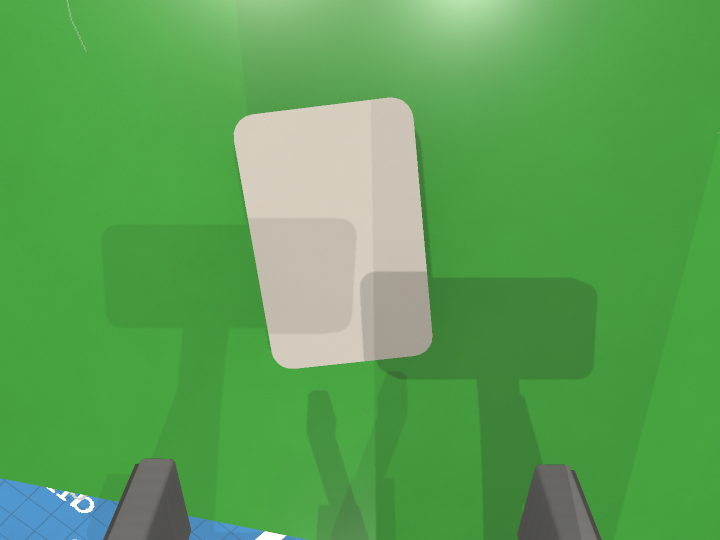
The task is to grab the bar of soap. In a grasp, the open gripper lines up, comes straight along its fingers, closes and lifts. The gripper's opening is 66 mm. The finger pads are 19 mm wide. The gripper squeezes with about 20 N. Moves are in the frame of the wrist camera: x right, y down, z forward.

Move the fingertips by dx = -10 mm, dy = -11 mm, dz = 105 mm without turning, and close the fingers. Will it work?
No.

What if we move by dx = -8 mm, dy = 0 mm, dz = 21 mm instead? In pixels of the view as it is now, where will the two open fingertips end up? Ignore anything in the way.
[180, 458] and [464, 462]

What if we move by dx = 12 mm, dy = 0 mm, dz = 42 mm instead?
[279, 432] and [524, 435]
